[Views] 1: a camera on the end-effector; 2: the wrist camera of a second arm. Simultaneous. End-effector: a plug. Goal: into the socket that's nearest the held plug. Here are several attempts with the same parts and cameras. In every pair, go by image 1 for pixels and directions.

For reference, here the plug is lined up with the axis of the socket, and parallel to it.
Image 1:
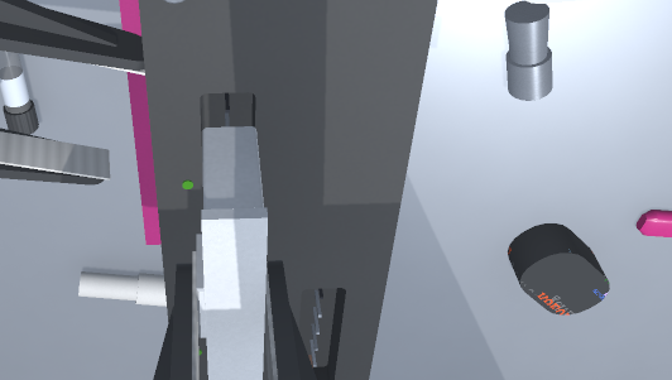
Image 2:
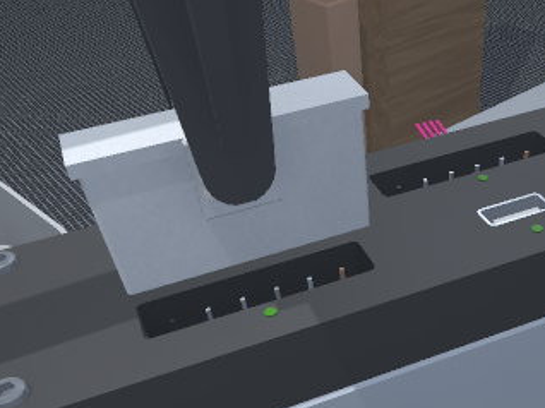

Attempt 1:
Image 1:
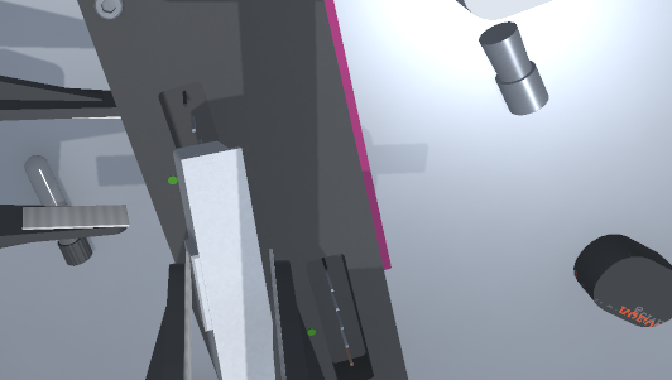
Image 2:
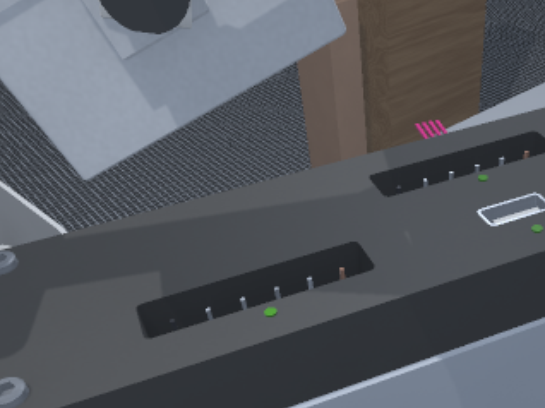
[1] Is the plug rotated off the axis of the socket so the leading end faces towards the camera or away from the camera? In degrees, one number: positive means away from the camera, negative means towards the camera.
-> 20
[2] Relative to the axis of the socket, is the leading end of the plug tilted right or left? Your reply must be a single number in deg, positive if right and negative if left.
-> -6

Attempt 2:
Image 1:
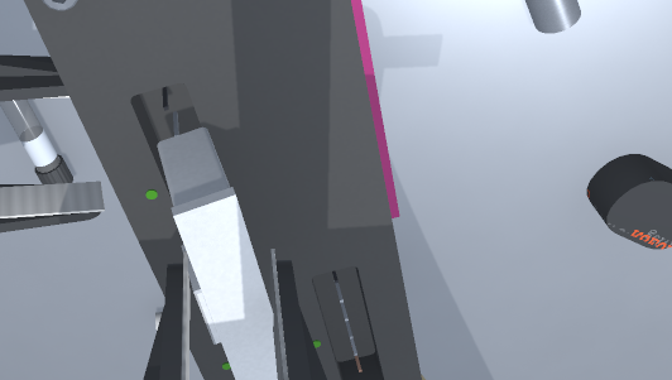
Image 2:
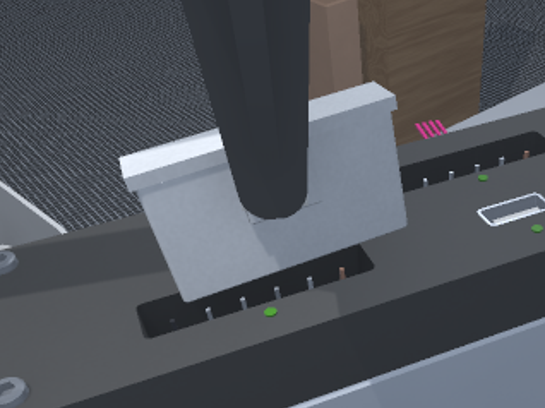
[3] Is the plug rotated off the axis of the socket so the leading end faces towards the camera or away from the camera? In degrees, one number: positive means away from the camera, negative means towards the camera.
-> 5
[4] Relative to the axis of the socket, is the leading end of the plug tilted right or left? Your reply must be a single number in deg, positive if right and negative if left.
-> -7

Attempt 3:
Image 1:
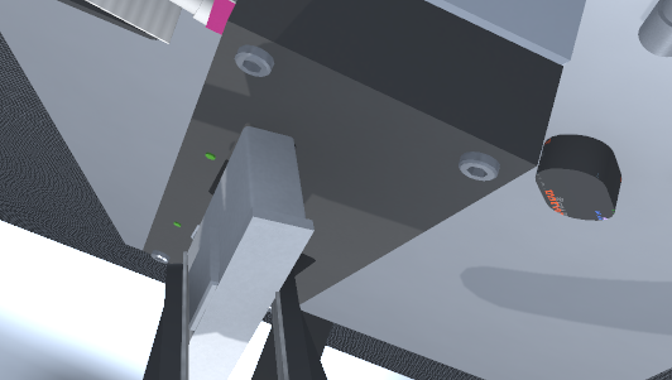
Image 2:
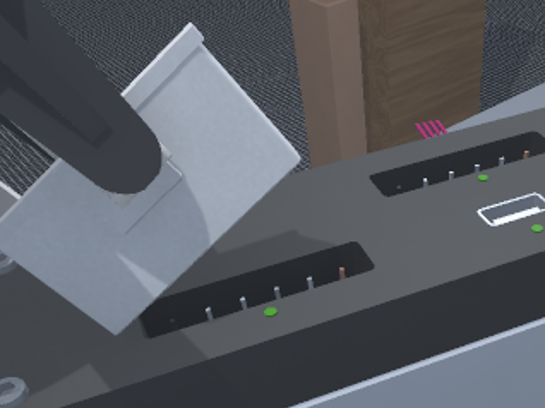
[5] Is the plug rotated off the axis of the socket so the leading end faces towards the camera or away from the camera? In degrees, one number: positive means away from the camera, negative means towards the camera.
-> 30
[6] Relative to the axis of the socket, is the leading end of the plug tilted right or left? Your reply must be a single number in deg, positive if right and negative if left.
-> -18
